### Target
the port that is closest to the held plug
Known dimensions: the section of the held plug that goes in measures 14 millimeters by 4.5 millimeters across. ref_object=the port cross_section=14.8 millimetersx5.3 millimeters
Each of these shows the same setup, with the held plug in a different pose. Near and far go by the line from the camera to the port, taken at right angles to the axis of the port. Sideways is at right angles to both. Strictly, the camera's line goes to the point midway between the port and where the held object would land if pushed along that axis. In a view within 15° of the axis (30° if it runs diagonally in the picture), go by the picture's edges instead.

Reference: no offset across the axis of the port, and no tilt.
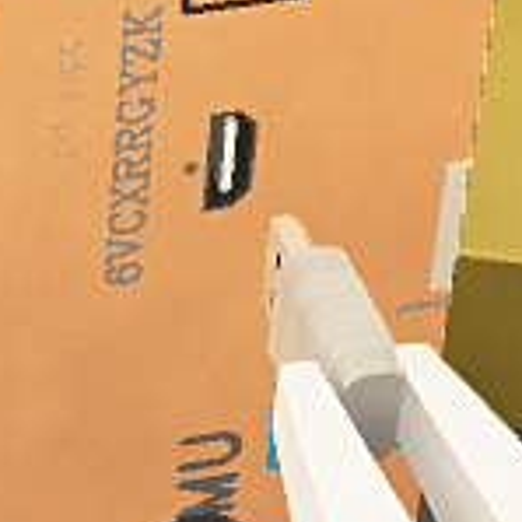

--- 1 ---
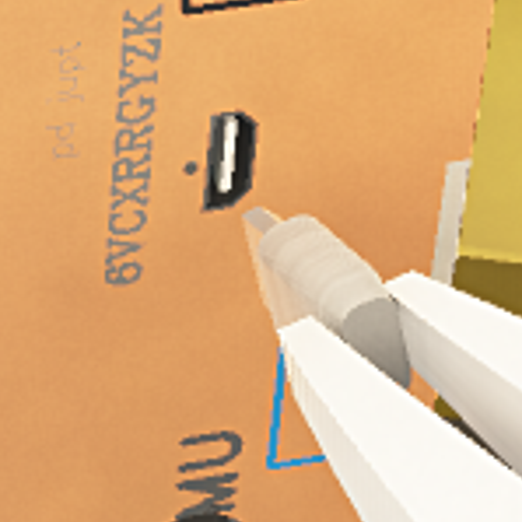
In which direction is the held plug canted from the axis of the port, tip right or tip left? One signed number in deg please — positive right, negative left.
-11

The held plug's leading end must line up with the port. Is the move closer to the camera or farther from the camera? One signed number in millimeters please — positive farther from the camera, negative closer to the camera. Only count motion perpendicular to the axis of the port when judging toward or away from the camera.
-7.3

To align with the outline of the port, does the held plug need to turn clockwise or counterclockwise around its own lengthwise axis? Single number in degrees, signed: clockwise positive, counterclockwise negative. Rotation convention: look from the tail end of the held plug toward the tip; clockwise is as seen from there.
12

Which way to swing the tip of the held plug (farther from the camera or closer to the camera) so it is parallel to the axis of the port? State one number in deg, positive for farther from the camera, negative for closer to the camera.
-11

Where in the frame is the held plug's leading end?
(267, 252)

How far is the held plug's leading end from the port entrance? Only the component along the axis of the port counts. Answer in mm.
10.7 mm
